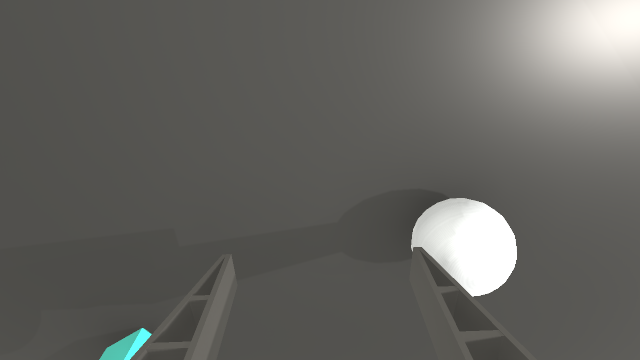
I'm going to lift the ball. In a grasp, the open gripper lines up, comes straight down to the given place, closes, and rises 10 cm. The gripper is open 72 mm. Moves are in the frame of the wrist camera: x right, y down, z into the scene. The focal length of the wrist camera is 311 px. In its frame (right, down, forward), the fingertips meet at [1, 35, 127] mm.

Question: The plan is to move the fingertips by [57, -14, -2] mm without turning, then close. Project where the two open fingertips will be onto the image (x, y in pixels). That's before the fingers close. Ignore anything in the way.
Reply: [375, 237] and [554, 230]

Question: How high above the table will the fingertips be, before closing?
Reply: 23 mm

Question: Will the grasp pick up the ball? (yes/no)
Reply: yes
